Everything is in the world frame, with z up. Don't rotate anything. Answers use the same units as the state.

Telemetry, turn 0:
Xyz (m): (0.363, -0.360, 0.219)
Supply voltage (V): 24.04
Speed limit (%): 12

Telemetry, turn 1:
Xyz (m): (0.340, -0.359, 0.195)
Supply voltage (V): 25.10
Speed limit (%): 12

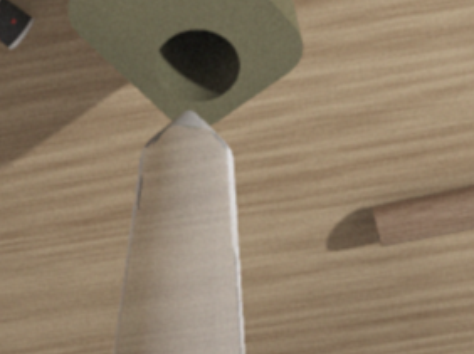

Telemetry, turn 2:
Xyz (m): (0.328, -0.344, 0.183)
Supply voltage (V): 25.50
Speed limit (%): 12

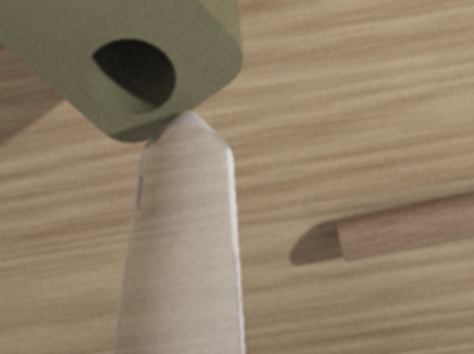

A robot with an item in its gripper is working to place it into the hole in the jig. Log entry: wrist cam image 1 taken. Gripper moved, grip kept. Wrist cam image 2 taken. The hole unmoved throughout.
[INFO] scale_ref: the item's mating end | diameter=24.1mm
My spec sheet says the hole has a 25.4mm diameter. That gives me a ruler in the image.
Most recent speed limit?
12%
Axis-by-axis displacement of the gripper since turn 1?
(-0.012, 0.015, -0.012)
